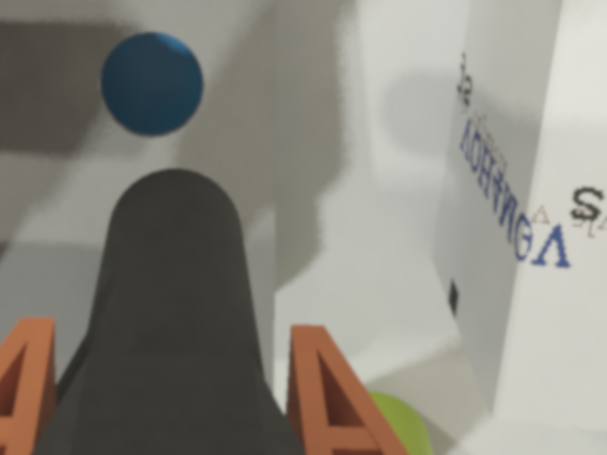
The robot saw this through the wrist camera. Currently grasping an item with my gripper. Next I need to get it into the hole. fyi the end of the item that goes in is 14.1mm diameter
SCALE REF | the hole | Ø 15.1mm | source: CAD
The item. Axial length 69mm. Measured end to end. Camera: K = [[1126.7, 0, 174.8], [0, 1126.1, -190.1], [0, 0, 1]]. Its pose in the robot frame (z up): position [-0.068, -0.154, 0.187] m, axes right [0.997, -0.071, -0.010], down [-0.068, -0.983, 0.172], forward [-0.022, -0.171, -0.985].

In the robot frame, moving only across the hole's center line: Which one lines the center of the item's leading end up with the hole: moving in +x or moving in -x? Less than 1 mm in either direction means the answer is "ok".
-x

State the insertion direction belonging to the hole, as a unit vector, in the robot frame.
[-0.02, -0.24, -0.97]

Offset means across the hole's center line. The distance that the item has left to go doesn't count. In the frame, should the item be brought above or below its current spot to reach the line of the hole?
Above

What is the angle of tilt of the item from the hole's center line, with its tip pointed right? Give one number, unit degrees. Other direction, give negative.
0.0

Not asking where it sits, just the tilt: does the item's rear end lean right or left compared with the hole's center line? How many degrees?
0.0°

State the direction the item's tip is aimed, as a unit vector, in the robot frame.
[-0.02, -0.21, -0.98]

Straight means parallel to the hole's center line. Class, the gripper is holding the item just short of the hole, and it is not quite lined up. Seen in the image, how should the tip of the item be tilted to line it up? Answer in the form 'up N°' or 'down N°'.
down 2.1°
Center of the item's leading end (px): (174, 236)
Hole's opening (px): (151, 84)
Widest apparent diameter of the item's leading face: 137 px
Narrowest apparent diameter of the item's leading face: 134 px
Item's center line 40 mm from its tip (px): (170, 432)
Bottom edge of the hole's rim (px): (151, 138)
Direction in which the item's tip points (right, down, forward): [0.01, 0.04, 1.00]

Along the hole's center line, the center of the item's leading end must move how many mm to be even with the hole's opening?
Can't tell exactly from nearly end-on: about 41 to 58 mm. A side view would help.
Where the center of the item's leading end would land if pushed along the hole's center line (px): (177, 143)
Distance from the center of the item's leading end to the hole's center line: 9.1 mm
